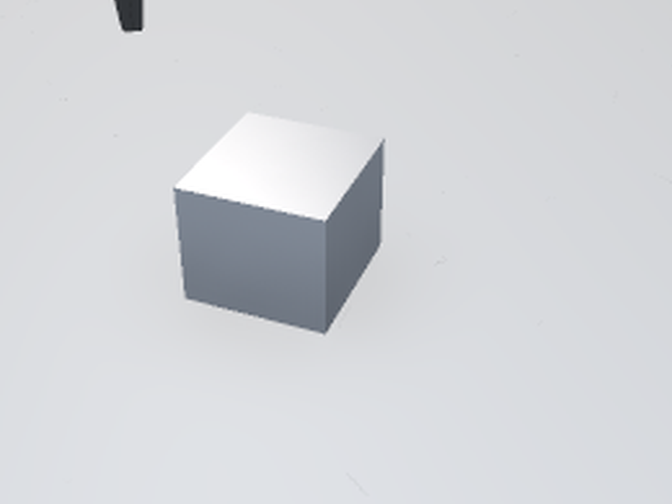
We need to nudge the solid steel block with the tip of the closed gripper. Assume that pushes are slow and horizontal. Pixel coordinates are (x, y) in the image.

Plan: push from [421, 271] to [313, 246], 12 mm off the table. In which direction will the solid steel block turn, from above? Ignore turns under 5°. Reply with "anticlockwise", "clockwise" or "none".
none
